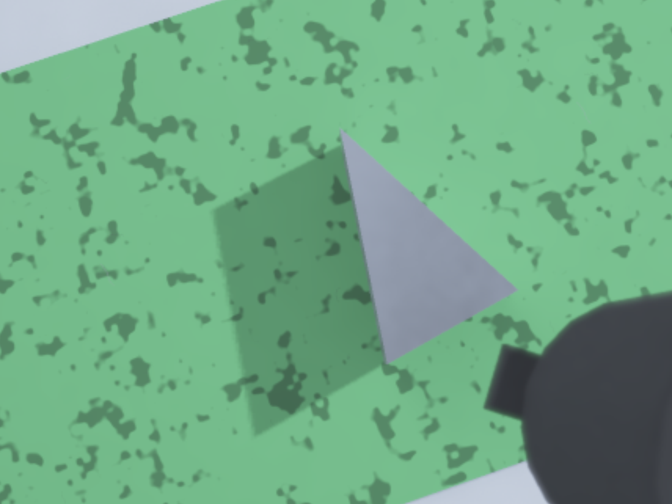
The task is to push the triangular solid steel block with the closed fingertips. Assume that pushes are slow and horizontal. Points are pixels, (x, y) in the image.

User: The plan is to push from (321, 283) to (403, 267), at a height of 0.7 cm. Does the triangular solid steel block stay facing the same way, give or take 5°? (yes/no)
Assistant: yes
